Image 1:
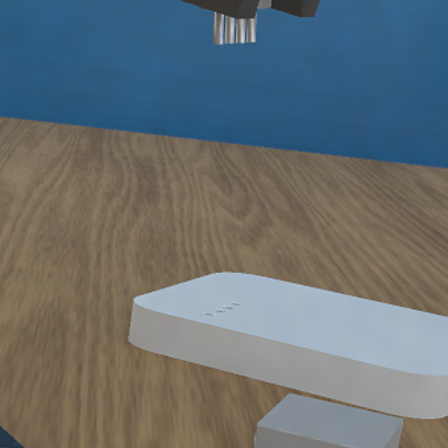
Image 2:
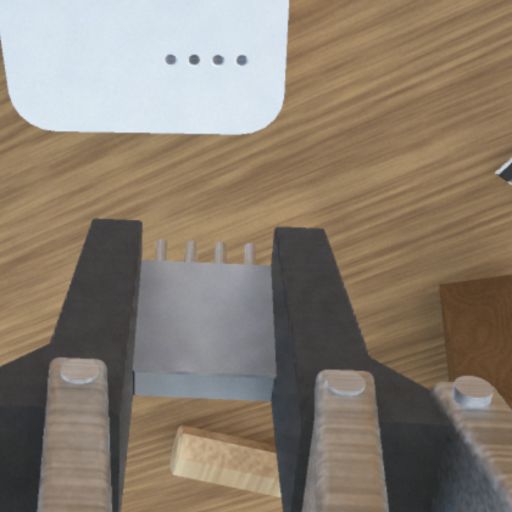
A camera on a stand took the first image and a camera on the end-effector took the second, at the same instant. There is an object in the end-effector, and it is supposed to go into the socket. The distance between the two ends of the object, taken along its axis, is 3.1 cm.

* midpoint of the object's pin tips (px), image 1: [234, 43]
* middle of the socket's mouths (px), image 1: [223, 308]
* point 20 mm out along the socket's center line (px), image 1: [237, 221]
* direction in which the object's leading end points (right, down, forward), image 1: [0.00, 0.97, 0.25]
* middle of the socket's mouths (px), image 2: [205, 60]
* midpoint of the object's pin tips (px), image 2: [205, 245]
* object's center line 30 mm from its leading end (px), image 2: [203, 380]
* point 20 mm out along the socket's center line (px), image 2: [200, 106]
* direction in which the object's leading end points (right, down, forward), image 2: [0.03, -0.72, 0.70]
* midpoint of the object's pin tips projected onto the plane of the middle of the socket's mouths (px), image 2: [220, 84]
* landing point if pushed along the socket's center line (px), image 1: [195, 305]
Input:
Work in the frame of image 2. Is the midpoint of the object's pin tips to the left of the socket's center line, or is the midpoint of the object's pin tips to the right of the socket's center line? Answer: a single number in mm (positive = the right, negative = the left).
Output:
3.6
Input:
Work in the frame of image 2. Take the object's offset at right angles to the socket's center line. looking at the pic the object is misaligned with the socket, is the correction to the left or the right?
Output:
to the left
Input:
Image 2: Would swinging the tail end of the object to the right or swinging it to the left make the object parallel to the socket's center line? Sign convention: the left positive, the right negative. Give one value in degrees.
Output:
3
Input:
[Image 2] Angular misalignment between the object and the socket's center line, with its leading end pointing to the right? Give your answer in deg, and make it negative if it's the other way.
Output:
-3
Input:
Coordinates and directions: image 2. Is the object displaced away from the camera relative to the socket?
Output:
Yes
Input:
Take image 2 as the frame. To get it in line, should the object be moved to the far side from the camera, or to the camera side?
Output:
To the camera side, 5.3 mm.
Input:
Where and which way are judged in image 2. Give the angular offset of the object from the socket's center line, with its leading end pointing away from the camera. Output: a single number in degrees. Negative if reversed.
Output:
-6
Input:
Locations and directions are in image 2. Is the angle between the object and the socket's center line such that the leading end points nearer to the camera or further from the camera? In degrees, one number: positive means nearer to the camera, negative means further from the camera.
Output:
6
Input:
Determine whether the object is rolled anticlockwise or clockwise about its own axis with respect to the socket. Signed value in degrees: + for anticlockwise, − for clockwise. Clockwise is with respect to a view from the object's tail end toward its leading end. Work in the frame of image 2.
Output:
-4
